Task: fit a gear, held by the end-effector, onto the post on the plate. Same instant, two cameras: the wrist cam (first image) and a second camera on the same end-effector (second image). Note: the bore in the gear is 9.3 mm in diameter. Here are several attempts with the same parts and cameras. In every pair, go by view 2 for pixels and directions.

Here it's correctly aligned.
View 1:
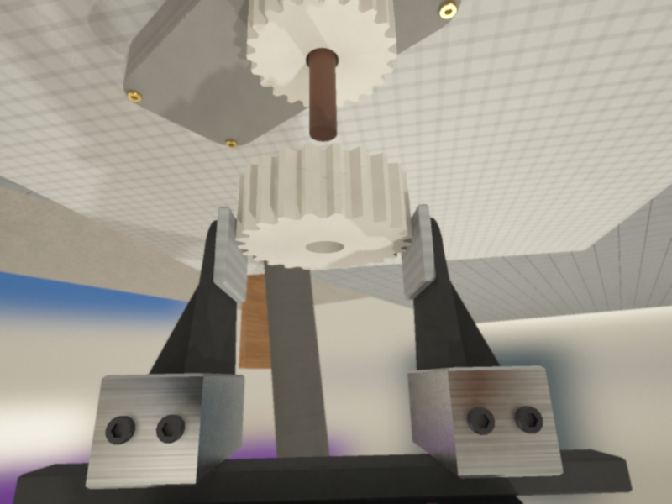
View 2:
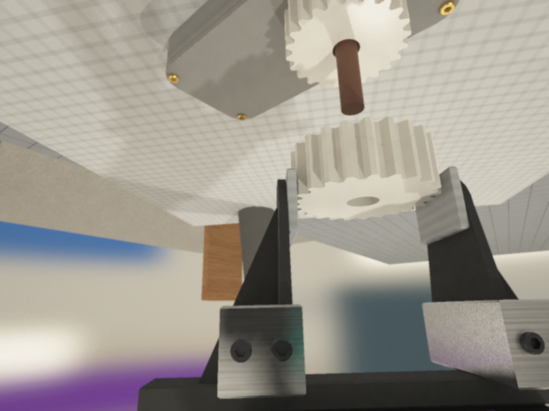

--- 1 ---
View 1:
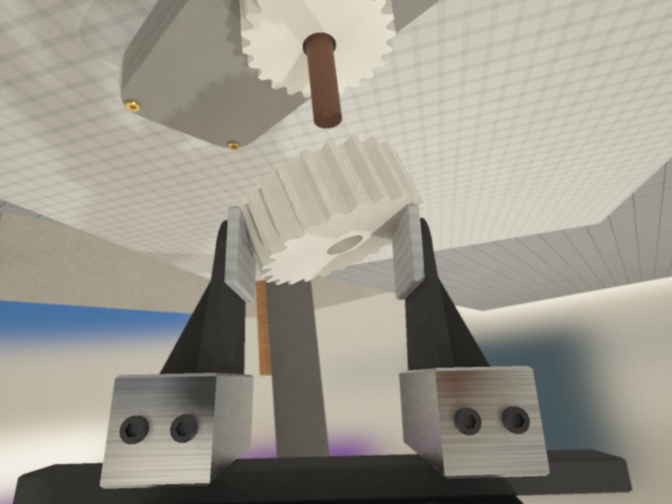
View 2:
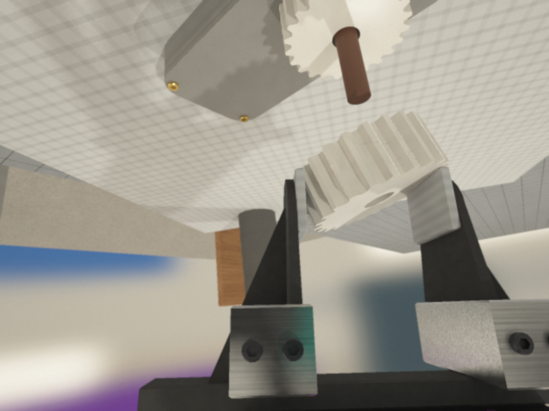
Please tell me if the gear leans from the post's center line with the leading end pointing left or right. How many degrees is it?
16° left

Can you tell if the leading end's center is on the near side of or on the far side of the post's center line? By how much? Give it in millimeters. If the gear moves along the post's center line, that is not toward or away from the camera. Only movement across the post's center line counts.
2.4 mm to the far side
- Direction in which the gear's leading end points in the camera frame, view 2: [-0.39, -0.87, 0.30]
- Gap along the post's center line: 17.8 mm

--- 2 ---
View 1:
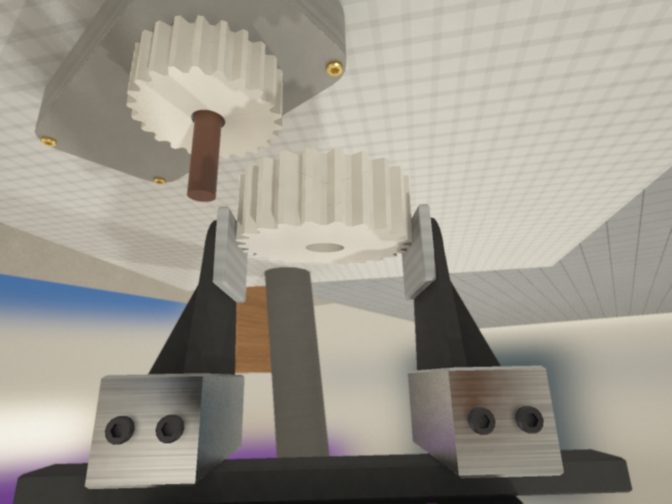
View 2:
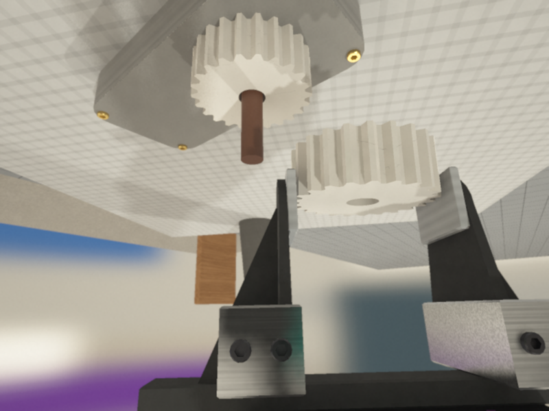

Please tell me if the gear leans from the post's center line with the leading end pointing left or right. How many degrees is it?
2° right

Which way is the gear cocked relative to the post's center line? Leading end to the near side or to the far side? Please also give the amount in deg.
4° to the near side

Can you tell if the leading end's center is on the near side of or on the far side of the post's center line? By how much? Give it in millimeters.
3.3 mm to the near side
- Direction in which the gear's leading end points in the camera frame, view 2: [0.00, -0.97, 0.24]
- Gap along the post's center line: 1.7 mm

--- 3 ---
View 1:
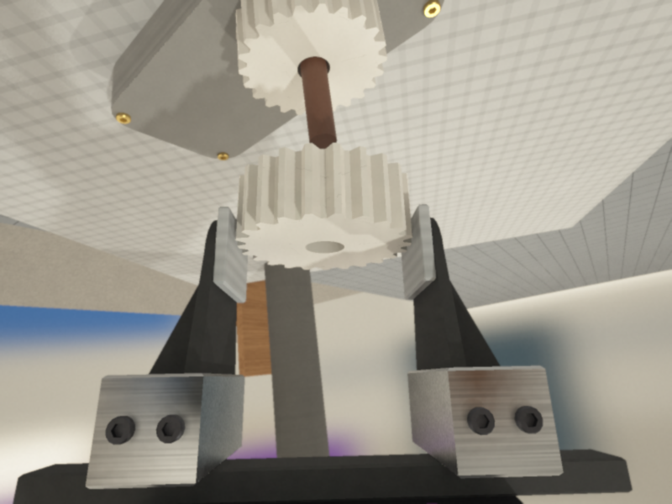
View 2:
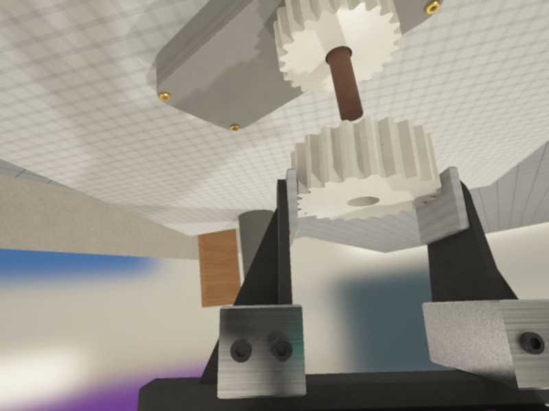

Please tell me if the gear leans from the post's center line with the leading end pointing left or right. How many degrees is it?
5° right

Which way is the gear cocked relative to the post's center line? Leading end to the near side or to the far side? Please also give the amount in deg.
2° to the far side

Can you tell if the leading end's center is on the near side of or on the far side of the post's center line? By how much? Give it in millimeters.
1.9 mm to the near side
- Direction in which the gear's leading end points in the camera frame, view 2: [-0.02, -0.95, 0.31]
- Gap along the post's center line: 14.3 mm
